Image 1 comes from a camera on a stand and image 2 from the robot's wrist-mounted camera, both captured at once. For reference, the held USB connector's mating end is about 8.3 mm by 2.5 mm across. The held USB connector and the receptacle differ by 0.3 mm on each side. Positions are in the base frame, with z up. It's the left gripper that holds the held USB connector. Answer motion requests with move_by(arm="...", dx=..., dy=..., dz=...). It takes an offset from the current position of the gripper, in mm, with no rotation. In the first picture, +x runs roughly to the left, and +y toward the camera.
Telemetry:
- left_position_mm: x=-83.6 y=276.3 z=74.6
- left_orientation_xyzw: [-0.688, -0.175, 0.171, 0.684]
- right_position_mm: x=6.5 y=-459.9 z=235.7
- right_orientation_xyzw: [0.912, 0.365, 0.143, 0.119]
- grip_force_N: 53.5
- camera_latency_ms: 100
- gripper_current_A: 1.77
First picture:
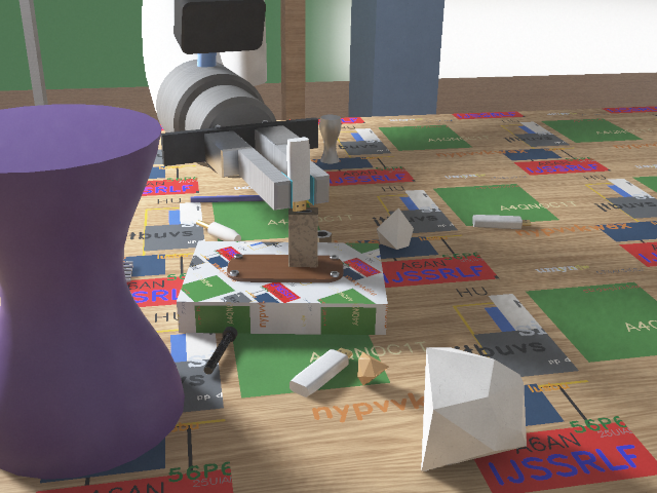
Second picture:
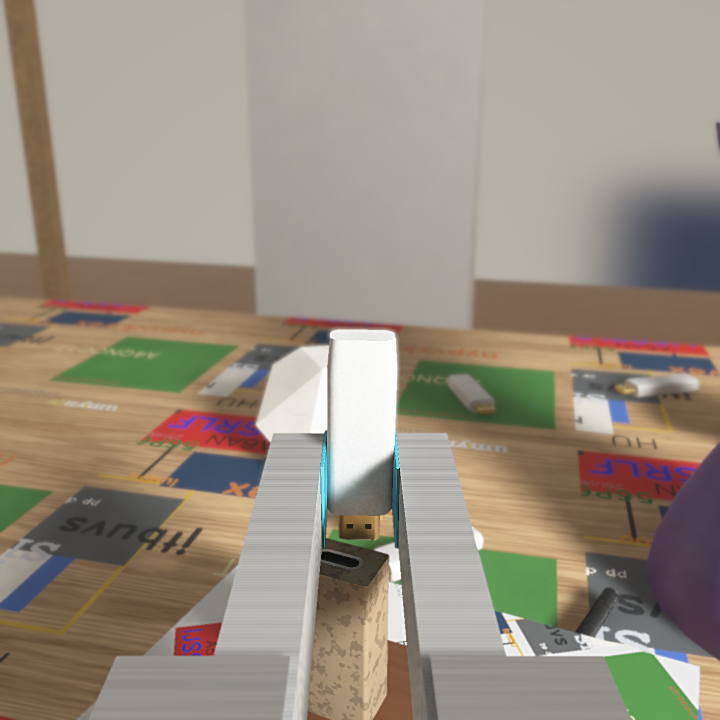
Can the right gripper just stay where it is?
move_by(arm="right", dx=0.0, dy=0.0, dz=0.0)
